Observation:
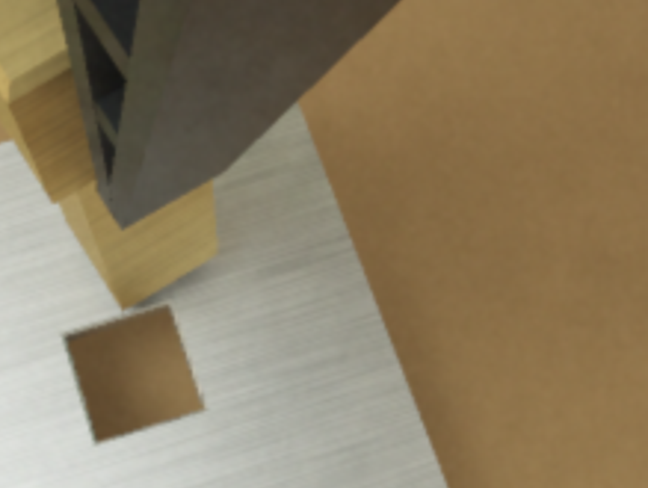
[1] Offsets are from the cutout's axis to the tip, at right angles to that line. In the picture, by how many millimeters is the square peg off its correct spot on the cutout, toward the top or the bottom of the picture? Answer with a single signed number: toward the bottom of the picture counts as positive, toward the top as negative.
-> -17.4 mm
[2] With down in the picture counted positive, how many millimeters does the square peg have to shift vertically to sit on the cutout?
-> 17.4 mm
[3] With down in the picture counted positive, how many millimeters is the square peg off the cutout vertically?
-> -17.4 mm
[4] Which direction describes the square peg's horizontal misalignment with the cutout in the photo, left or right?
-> Right
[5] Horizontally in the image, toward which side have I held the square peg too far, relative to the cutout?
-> The right.
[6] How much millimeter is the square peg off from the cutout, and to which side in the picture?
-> 1.4 mm to the right
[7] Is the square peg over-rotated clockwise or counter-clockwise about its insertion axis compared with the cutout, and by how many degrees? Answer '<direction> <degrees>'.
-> counter-clockwise 14
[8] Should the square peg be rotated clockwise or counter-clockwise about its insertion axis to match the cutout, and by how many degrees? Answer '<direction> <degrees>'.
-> clockwise 14
